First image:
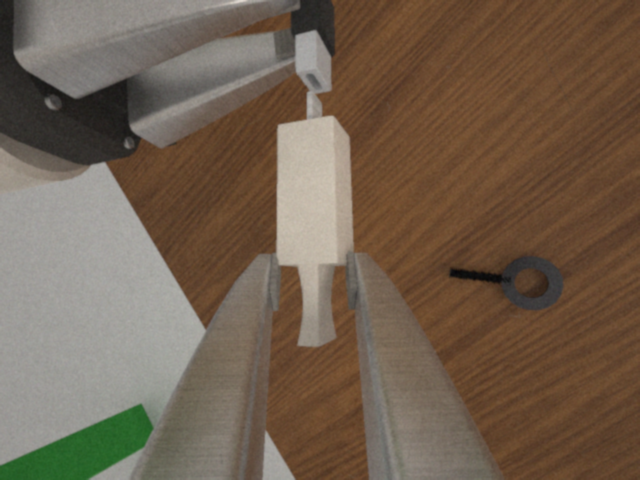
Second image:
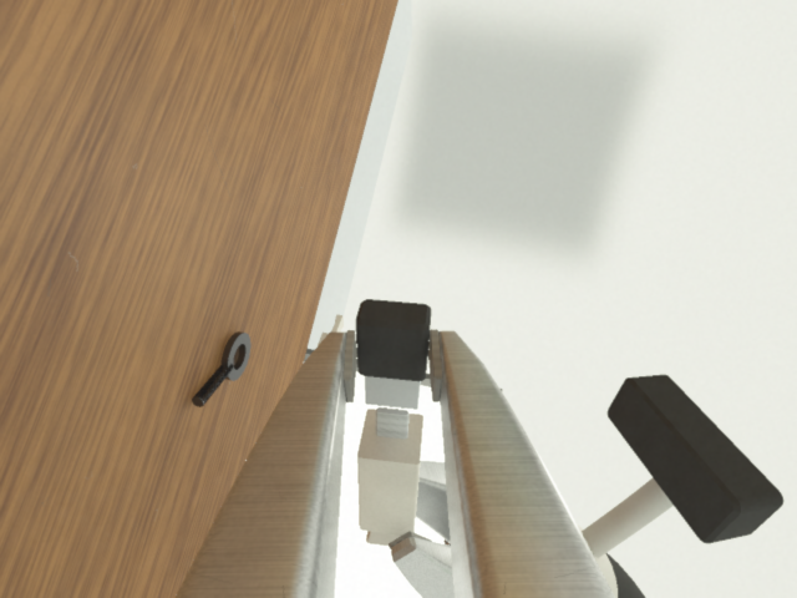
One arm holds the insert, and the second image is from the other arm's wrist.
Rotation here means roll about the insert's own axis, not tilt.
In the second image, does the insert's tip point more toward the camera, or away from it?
toward
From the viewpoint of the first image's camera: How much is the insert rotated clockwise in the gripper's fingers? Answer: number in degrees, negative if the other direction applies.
-21
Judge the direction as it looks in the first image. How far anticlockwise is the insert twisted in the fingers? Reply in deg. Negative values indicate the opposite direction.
21
